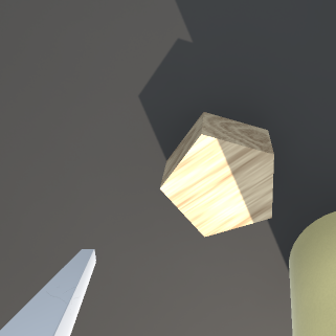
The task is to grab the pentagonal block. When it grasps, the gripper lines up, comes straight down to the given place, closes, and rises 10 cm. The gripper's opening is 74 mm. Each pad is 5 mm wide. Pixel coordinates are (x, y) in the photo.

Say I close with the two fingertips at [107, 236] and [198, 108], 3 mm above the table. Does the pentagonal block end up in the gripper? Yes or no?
No
